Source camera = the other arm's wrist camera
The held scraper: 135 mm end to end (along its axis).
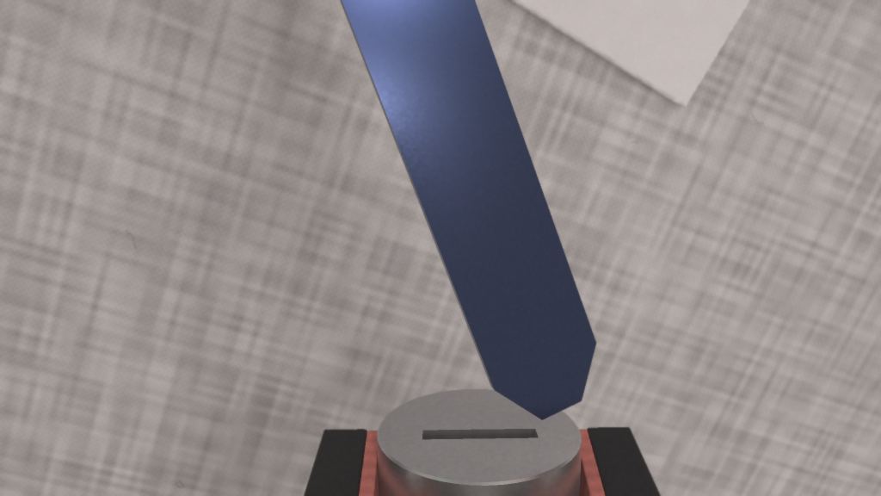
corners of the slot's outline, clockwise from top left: [422, 430], [535, 428], [538, 437], [422, 439]
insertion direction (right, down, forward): [0.01, 0.98, 0.17]
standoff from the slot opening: 6.7 mm
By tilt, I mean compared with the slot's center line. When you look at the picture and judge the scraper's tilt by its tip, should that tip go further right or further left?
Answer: The tip should go further left.
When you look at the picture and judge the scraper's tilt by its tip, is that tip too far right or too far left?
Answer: The tip is too far right.
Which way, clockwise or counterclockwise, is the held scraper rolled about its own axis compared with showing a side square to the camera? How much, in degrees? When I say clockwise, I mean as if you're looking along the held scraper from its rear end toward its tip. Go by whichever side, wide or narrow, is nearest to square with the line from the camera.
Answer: counterclockwise, 14°
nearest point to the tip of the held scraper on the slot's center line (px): [479, 396]
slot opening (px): [479, 433]
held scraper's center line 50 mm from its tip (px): [447, 105]
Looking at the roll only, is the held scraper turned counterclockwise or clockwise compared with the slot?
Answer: counterclockwise
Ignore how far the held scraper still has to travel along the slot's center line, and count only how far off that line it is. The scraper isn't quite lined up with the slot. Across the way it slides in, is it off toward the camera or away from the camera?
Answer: toward
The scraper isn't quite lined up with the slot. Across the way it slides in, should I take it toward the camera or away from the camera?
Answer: away
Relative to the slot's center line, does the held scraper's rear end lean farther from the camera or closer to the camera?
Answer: closer
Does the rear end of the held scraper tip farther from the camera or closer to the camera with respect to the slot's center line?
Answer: closer
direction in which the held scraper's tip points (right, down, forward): [0.36, 0.92, 0.17]
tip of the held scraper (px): [560, 409]
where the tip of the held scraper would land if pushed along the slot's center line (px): [559, 449]
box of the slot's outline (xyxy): [422, 428, 538, 439]
